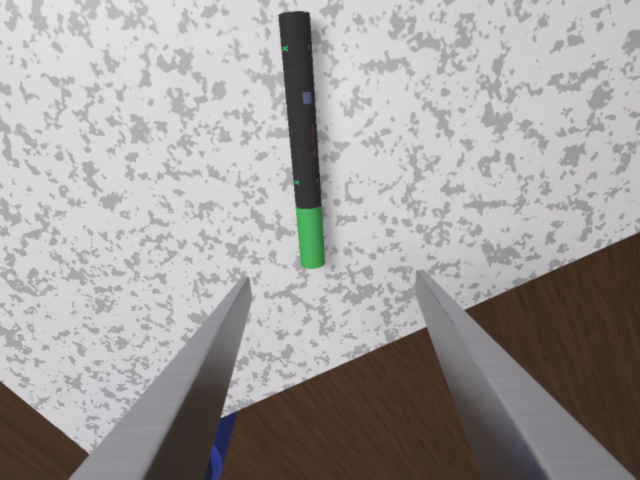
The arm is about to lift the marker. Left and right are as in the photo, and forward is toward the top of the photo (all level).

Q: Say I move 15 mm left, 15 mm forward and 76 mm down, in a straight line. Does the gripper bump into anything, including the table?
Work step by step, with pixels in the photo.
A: Path of the gripper's tip: (332, 284) to (304, 193)
Height above the table: 93 mm to 17 mm
Nothing is in the way.
Answer: No.

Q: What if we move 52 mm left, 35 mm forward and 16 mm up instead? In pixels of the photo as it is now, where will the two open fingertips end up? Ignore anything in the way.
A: (73, 219) and (275, 210)

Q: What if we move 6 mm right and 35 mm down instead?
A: (276, 250) and (411, 245)

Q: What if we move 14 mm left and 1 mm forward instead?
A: (216, 285) and (381, 279)

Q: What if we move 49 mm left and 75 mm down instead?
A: (193, 221) and (303, 216)
